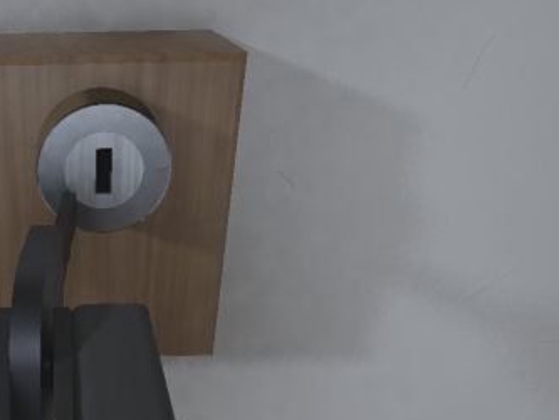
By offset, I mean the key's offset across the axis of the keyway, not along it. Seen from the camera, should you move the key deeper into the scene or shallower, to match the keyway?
Shallower
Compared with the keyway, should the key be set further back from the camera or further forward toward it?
Further forward
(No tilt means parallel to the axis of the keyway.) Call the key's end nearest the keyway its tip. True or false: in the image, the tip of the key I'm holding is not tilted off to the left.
True
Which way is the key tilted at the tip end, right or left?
Right
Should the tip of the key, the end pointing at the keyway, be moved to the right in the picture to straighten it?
No
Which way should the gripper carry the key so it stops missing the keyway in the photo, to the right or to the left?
It should carry it to the right.
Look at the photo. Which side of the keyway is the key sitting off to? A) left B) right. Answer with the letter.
A
